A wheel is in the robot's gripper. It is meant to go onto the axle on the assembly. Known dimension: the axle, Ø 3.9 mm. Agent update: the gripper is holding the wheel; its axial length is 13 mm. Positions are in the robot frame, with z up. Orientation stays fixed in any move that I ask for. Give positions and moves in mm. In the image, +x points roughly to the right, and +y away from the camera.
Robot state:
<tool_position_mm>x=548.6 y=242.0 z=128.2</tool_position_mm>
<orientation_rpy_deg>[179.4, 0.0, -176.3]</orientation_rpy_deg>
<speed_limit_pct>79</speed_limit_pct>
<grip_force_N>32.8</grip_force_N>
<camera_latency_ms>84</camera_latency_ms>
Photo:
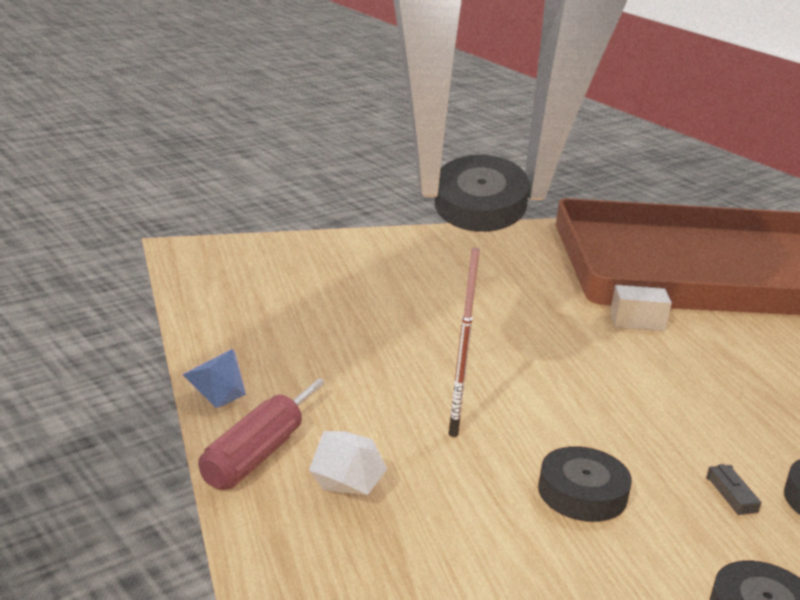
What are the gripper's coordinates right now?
x=548.6 y=242.0 z=128.2
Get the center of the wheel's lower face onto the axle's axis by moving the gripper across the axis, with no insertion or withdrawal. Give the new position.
x=547.9 y=236.2 z=128.2
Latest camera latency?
84 ms
